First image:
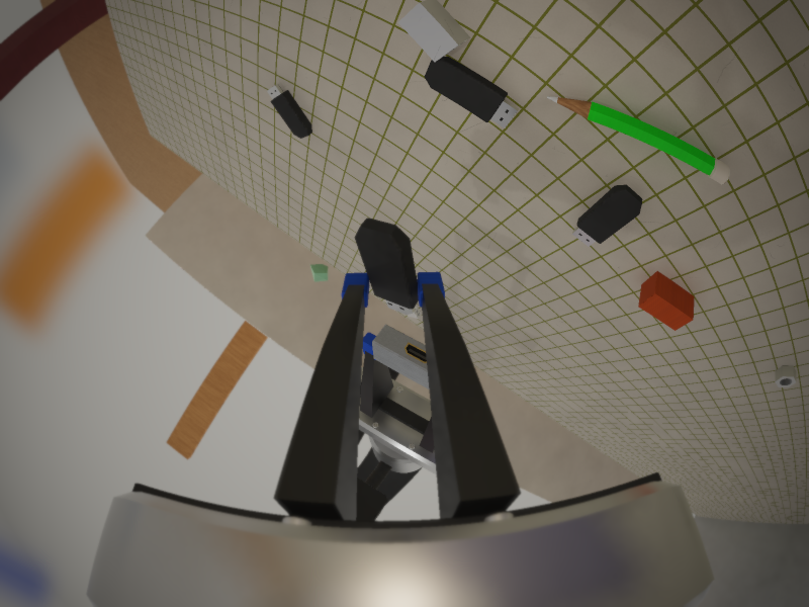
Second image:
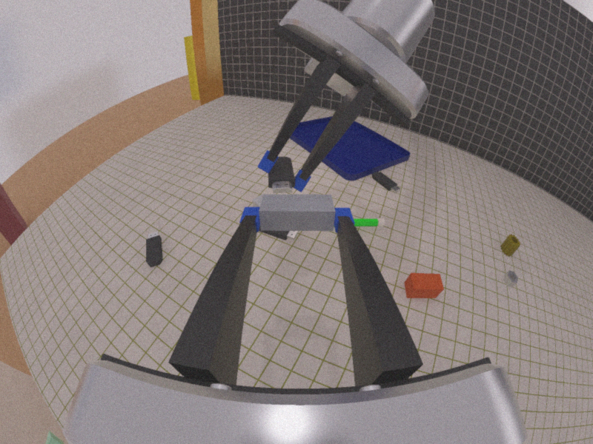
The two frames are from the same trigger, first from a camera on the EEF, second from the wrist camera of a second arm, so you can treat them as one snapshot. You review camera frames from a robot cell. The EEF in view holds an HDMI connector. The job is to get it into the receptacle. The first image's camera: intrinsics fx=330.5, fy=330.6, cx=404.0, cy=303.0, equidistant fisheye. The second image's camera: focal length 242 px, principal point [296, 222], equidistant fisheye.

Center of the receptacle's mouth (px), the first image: [418, 353]
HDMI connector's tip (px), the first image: [399, 307]
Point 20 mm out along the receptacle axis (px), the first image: [421, 333]
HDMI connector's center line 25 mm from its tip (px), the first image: [390, 273]
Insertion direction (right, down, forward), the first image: [-0.02, 0.60, 0.80]
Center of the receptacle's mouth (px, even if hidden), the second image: [303, 202]
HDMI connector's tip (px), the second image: [282, 190]
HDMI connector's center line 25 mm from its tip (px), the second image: [280, 173]
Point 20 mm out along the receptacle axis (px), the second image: [302, 187]
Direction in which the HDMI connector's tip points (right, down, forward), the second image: [0.11, 0.66, -0.74]
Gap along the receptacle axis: 24.2 mm
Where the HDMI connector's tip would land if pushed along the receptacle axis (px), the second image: [280, 208]
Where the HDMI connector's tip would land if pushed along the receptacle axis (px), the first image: [399, 334]

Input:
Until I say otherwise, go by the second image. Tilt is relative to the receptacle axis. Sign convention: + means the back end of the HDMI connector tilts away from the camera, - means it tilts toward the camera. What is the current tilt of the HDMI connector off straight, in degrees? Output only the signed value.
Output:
-6

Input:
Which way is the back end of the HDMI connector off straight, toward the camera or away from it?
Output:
Toward the camera, by 6°.

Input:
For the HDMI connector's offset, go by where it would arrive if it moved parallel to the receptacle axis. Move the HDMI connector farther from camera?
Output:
No

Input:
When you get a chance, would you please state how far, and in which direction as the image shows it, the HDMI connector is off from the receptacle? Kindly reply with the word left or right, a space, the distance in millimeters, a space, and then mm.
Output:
left 13.9 mm

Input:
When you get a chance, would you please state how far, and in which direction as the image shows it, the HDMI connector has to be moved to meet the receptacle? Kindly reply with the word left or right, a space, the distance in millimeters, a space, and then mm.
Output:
right 13.9 mm
